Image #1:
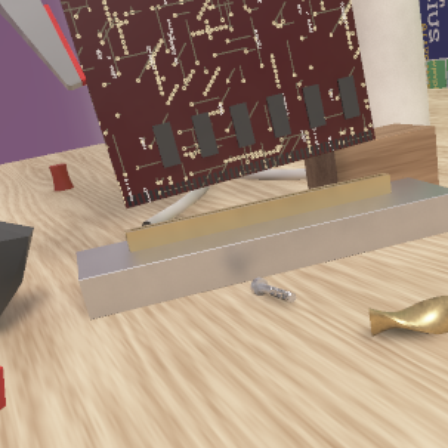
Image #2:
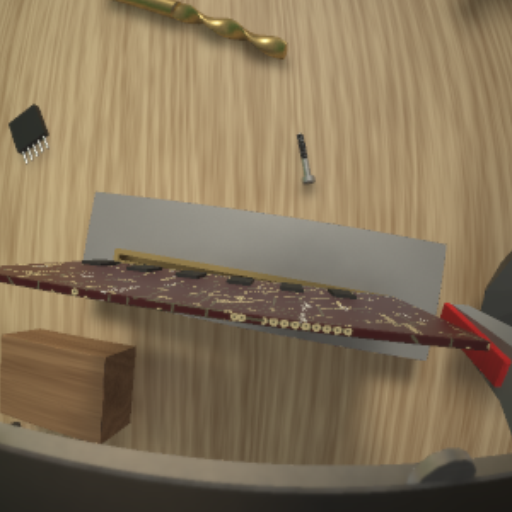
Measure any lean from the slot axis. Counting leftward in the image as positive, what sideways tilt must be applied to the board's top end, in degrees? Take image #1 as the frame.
-4°
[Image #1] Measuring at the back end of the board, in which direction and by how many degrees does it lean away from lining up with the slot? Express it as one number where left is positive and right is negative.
+4°
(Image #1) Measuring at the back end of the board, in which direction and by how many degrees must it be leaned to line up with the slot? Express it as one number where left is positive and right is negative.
-4°
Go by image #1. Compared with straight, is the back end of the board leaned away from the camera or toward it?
Away from the camera
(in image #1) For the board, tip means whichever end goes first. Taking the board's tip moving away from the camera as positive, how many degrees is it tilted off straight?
-3°
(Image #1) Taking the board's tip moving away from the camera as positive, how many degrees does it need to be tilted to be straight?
3°
